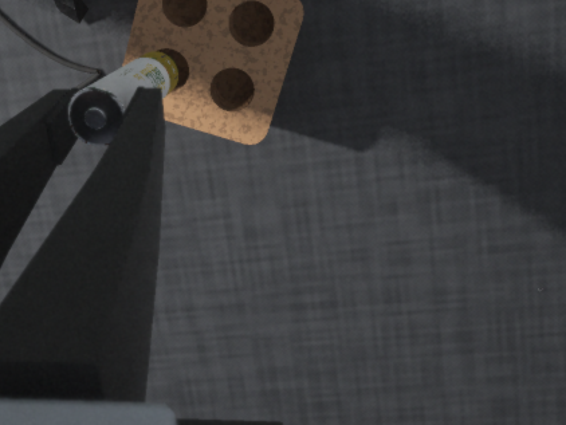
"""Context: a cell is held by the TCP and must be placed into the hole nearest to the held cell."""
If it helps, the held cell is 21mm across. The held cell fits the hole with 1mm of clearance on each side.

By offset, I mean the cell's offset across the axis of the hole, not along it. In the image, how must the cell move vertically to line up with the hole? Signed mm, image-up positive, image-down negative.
-2.6 mm

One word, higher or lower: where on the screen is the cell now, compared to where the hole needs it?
higher

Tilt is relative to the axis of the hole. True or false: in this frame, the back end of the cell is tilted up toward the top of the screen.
False

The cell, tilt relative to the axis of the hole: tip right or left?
right

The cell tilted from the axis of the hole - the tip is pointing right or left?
right
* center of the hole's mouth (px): x=167, y=70
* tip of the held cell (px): x=156, y=73
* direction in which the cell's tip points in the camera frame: [0.16, -0.27, 0.95]

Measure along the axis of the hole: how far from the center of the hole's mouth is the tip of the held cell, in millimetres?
Hard to tell from nearly end-on: roughly 19 to 48 mm. A look from the side would settle it.
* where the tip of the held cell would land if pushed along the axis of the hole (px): x=169, y=65
